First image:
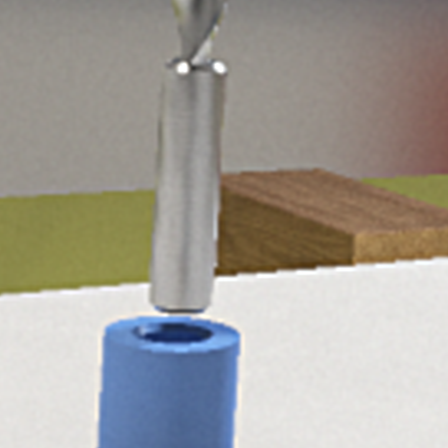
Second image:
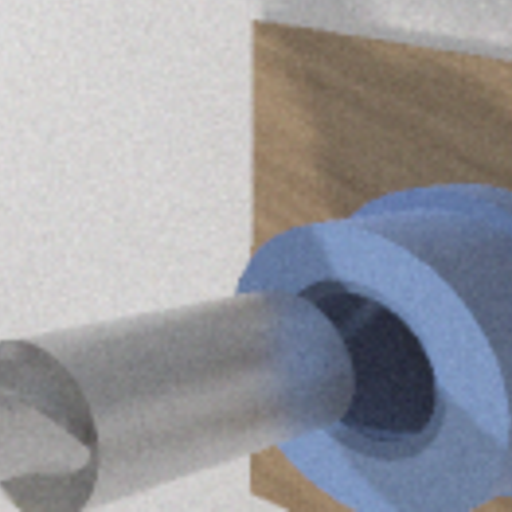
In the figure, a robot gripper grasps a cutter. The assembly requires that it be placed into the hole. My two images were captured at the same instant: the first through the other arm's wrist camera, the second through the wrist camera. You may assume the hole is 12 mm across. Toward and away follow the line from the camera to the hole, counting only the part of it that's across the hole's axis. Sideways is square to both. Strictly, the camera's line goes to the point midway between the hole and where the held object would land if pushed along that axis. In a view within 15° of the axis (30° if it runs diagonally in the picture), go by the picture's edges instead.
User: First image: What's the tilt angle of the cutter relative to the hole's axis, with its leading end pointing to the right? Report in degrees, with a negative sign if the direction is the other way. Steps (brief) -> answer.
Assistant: Leading end at (180, 308)
50 mm back along its center line: (196, 28)
If it were straight, that would be at (197, 28)
The difference has a component of 0.2 px to the left
At about 5.69 px/mm, that's 0.2 / 5.69 = 0.0 mm
Its rear end leans asin(0.0 / 50) = 0° that way
Final answer: 0
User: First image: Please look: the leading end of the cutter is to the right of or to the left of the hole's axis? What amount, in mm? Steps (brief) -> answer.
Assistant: Leading end at (180, 308), hole at (172, 332)
Gap along the axis ≈ 3.3 mm
Pushed straight in, it lands at (179, 326)
Its miss has a component of 6.2 px to the right
Scale that way ≈ 5.69 px/mm
Offset = 6.2 / 5.69 = 1.1 mm
Final answer: Right, 1.1 mm
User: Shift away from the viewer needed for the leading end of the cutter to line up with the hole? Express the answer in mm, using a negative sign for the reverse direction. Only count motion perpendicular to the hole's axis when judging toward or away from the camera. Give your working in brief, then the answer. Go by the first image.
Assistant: The first image: leading end at (180, 308), hole at (172, 332)
The second image: leading end at (294, 356), hole at (359, 367)
Let g be the gap along the axis, d the offset away from the first image's camera, and s the offset to the right in the first image
s ≈ 1.1 mm
In the first image it looks 4.3 mm out along the axis: 0.97 g + 0.25 d = 4.3
In the second image it looks 4.9 mm out along the axis: 0.43 g + 0.87 d - 0.24 s = 4.9
Solving: g = 3.3 mm, d = 4.3 mm
Final answer: -4.3
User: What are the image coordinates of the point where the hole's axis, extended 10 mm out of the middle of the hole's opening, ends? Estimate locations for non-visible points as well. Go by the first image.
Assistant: (175, 276)
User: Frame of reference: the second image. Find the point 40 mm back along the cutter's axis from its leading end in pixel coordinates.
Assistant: (52, 421)
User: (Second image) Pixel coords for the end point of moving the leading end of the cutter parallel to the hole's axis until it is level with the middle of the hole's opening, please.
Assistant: (310, 352)
